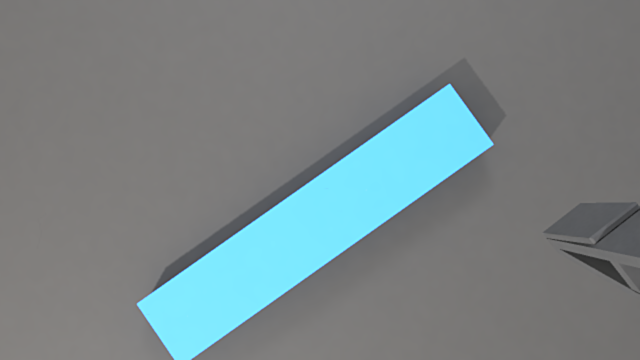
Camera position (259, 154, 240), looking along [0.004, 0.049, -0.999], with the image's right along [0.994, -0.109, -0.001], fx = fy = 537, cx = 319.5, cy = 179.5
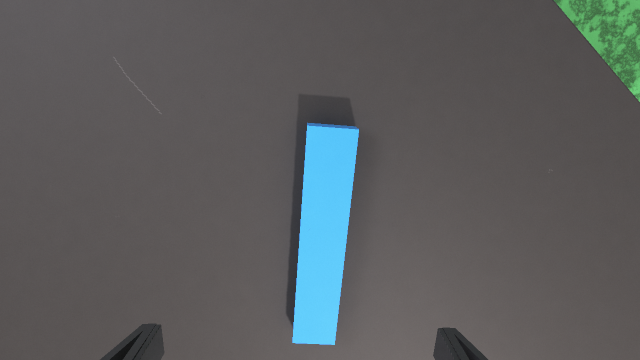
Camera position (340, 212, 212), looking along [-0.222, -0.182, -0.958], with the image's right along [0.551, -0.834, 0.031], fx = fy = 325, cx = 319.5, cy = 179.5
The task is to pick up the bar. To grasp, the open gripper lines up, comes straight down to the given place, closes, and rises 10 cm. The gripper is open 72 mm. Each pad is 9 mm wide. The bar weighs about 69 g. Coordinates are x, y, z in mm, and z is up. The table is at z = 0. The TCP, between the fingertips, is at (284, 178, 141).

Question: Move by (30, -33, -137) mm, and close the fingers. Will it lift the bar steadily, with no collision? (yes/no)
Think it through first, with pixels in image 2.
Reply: Open fingertips: (318, 173) and (425, 176)
Their height above the table: 4 mm
Way in: a finger hits the bar at (316, 184).
Answer: no

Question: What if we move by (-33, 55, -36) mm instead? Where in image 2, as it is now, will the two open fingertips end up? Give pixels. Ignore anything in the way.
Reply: (26, 260) and (228, 264)

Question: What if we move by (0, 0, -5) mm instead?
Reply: (172, 324) and (428, 327)

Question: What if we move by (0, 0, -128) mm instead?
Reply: (250, 187) and (361, 190)

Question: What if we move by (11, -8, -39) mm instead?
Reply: (242, 248) and (432, 252)

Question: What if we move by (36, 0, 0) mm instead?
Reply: (231, 231) and (527, 239)
